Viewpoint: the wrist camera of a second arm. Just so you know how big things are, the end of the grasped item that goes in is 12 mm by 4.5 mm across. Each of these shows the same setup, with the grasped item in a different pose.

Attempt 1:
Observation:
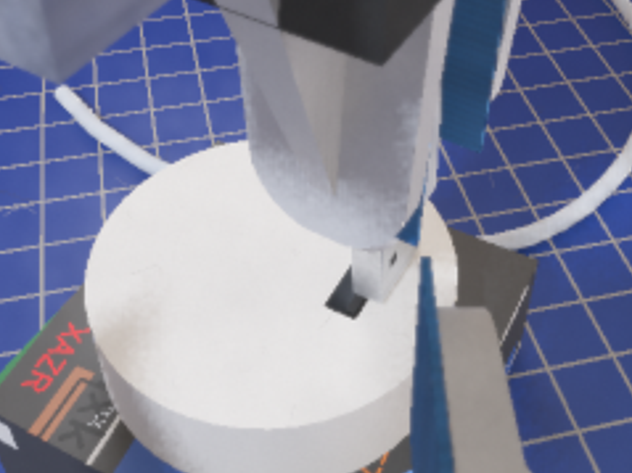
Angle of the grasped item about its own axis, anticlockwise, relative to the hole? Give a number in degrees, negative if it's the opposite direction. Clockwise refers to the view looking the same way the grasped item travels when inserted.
-2
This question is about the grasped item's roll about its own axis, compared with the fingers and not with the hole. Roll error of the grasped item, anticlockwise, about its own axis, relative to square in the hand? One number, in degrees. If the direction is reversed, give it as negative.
0
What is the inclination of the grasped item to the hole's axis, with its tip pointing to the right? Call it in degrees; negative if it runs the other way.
2
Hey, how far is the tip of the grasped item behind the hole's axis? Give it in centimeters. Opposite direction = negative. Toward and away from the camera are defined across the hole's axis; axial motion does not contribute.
0.18
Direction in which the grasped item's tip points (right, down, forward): [0.03, 0.78, 0.63]
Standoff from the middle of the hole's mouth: 0.07 cm

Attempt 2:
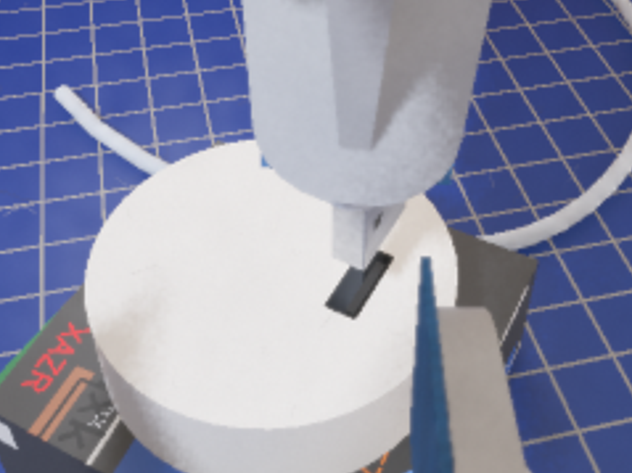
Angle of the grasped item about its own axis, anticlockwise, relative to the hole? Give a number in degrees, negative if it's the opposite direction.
-1
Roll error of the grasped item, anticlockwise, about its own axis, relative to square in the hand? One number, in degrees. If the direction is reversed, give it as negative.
-23
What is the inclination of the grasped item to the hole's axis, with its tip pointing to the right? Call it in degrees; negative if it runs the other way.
0
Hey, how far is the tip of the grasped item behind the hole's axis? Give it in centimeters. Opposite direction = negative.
-0.27
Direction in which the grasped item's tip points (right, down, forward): [0.00, 0.77, 0.64]
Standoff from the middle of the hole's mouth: 1.27 cm

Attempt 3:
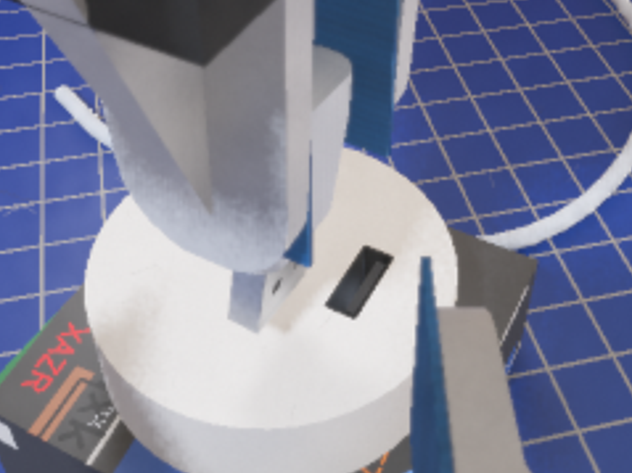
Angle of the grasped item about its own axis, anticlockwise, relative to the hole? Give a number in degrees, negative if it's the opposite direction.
0
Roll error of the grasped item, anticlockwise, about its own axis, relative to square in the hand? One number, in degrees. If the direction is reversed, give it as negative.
0
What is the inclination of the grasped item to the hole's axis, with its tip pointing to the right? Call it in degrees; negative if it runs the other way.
-8
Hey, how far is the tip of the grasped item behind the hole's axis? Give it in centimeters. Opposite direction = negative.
-0.79
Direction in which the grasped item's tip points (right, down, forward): [-0.14, 0.80, 0.59]
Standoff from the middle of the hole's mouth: 0.70 cm

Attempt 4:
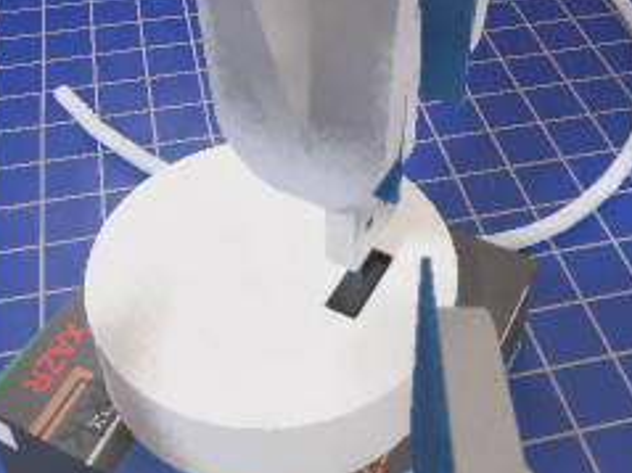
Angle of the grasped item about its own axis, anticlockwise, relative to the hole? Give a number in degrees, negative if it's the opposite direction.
0
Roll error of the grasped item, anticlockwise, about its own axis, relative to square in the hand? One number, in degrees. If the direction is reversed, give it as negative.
0
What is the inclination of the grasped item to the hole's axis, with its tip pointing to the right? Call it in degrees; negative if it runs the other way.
0
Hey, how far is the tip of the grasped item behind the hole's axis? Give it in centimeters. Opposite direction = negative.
0.00
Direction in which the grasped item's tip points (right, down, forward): [0.00, 0.77, 0.64]
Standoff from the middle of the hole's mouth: 0.92 cm
